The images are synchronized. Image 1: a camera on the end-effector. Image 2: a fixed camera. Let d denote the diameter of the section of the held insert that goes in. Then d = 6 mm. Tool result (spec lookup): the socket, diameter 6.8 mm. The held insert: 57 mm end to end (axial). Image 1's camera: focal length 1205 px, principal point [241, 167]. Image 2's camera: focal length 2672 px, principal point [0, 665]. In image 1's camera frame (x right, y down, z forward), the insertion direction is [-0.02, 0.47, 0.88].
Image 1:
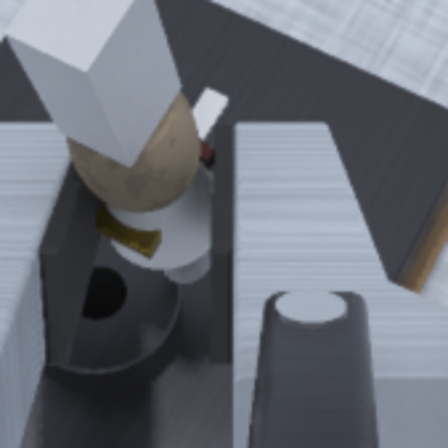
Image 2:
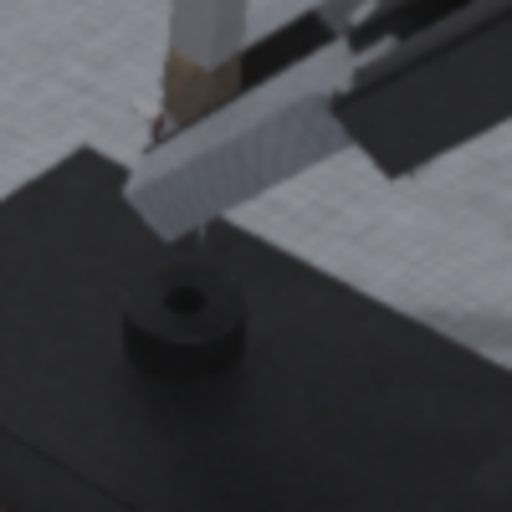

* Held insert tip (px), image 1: [186, 259]
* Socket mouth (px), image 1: [98, 292]
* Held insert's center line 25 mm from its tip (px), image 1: [149, 175]
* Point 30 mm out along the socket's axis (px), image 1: [69, 171]
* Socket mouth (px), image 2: [185, 301]
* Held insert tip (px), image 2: [184, 239]
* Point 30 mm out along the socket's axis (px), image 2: [188, 141]
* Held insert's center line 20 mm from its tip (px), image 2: [194, 145]
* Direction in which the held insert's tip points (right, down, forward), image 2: [-0.02, 0.59, 0.81]
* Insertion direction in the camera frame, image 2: [0.03, 0.69, 0.72]
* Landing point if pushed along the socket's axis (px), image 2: [183, 259]
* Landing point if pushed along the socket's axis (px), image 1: [186, 272]
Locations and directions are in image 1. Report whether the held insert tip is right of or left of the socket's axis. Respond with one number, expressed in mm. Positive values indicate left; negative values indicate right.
-10.6
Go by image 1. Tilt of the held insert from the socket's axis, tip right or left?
Right
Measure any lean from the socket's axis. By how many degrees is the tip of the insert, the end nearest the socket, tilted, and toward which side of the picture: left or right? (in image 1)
7° to the right
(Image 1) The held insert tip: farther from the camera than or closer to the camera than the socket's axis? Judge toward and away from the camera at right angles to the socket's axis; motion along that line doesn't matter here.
Farther
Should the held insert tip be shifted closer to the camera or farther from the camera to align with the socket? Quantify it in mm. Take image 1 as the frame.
0.9 mm closer
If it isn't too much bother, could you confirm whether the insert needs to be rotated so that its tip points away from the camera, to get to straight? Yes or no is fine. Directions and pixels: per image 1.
No
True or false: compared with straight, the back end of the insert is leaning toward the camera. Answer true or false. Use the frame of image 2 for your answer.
true
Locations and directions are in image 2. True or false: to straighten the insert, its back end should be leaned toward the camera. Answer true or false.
false
